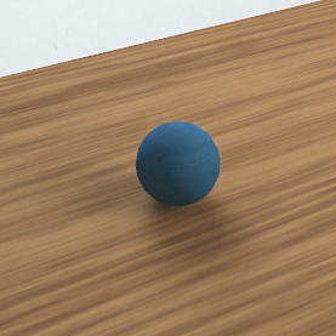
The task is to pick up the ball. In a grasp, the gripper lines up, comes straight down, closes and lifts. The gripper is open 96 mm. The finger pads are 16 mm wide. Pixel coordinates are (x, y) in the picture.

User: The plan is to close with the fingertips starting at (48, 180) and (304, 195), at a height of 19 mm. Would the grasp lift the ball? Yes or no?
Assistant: No
